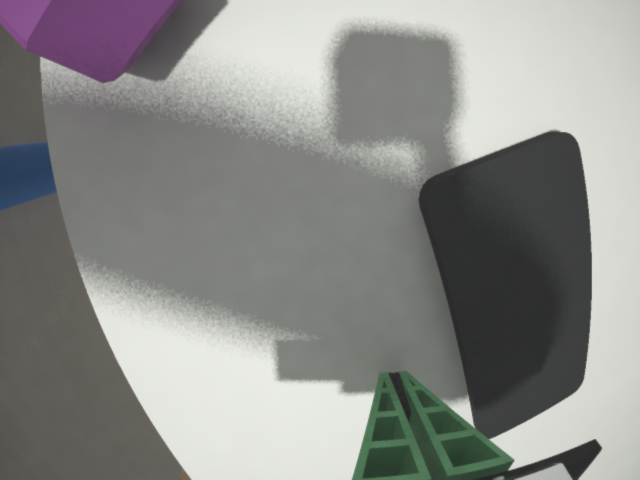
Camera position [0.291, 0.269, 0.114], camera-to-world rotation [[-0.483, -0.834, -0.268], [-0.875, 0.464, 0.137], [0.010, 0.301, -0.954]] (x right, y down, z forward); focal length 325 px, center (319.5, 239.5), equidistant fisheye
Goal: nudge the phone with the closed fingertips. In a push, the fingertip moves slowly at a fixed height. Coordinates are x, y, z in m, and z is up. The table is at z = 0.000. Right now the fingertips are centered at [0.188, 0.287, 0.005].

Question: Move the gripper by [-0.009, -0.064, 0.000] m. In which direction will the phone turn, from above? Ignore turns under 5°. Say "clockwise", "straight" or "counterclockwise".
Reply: straight

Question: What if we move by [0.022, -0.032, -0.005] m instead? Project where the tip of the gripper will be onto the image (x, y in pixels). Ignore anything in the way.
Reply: [437, 304]

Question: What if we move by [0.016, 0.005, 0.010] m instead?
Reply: [369, 374]

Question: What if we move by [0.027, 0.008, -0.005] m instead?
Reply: [347, 339]
